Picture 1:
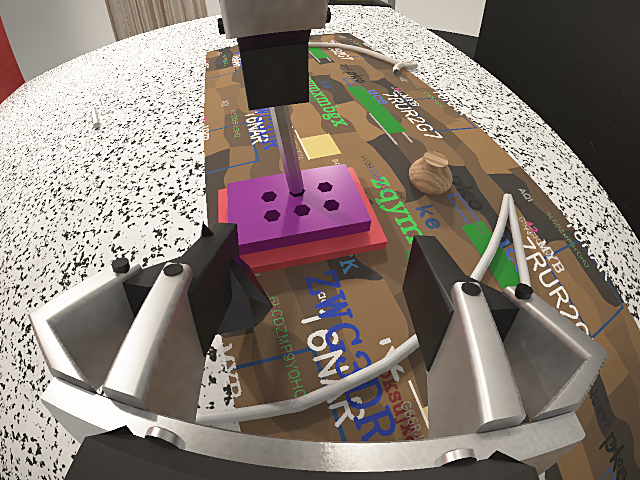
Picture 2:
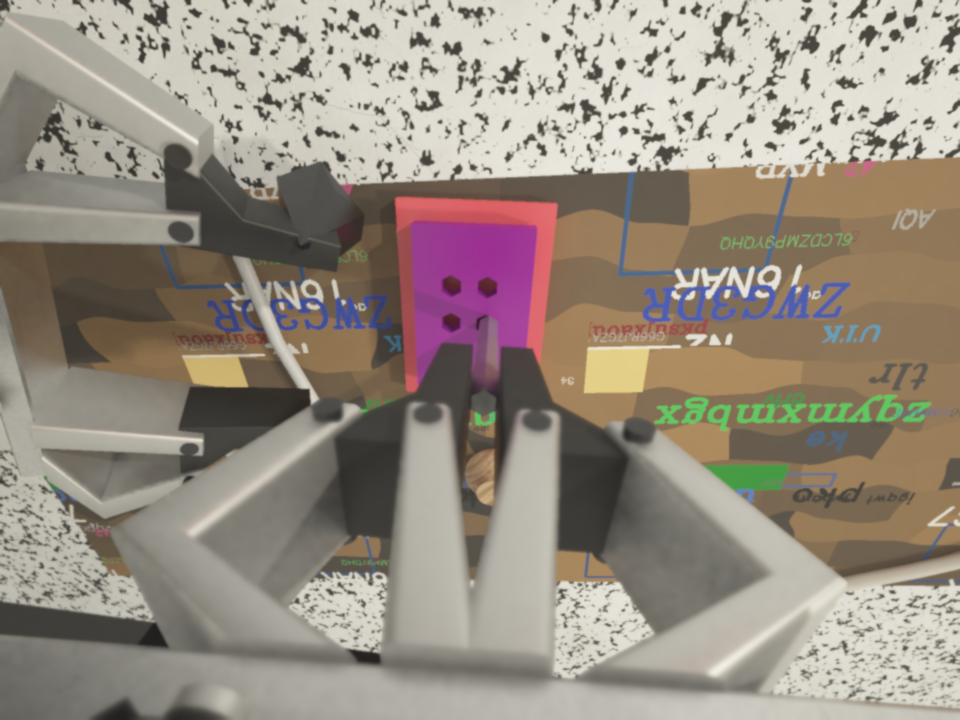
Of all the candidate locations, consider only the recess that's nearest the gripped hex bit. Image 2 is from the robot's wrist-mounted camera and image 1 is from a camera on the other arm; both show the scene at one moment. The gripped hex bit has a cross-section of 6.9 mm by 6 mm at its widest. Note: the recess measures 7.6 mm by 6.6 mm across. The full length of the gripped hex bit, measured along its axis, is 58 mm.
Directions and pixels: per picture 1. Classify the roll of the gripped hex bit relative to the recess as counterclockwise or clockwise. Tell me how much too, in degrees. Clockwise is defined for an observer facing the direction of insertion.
clockwise, 1°

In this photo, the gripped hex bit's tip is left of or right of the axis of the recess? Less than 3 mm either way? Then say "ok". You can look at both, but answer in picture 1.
ok

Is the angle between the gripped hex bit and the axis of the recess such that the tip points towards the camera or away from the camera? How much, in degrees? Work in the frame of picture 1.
away, 1°

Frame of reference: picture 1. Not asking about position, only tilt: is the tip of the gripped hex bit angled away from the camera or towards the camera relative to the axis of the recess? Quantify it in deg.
away, 1°

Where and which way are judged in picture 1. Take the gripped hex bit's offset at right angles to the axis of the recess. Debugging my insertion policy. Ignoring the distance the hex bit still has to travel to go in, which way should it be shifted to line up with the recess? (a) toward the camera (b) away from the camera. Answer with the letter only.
a
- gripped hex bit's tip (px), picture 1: (296, 189)
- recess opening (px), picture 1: (297, 191)
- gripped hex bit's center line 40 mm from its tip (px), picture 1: (280, 114)
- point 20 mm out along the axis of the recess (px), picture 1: (294, 156)
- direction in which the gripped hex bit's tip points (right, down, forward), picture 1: [0.10, 0.59, 0.80]
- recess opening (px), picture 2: (485, 324)
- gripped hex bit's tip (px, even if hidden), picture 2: (488, 325)
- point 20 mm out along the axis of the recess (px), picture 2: (483, 349)
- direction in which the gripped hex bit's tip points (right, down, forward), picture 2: [0.04, -0.36, 0.93]
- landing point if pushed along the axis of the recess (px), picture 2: (488, 324)
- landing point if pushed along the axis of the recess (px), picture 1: (296, 190)

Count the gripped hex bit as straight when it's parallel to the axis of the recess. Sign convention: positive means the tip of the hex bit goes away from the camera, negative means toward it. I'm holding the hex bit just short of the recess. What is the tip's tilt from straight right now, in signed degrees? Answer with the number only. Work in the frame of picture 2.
5

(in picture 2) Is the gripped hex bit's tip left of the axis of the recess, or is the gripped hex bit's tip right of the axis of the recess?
right

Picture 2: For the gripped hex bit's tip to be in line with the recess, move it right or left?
left
